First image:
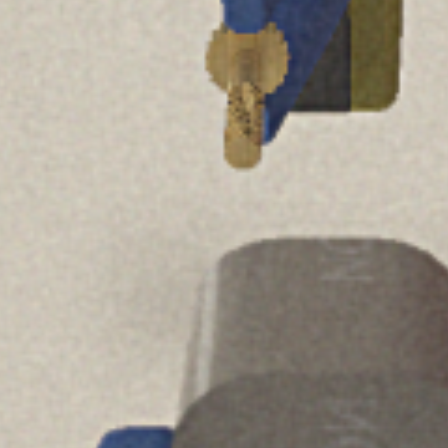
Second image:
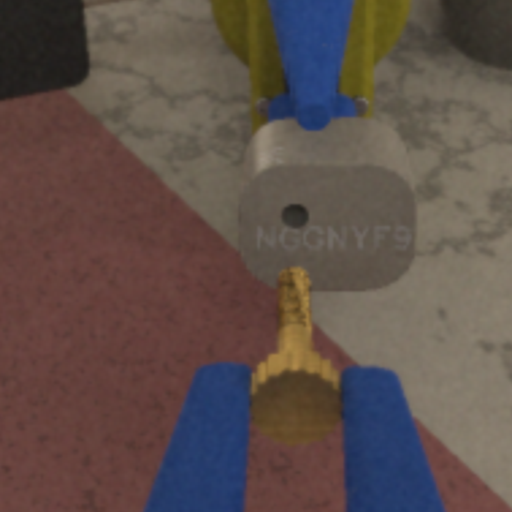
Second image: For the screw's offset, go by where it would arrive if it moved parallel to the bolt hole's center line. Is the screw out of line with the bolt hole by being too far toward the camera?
Yes
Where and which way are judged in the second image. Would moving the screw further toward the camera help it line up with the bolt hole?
No
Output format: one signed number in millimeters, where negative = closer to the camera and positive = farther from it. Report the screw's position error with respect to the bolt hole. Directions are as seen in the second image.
-6.3
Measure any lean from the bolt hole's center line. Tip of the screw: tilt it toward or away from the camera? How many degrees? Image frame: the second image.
Toward, 2°
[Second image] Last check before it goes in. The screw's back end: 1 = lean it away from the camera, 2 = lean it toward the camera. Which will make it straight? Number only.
1
